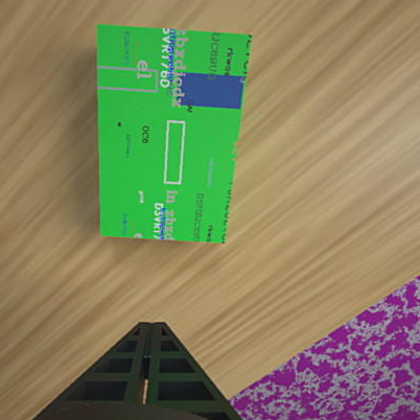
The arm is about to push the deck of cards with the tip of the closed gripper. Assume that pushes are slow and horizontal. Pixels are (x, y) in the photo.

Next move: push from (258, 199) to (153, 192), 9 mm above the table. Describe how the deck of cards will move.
It slides, and turns clockwise by about 40° (seen from above).
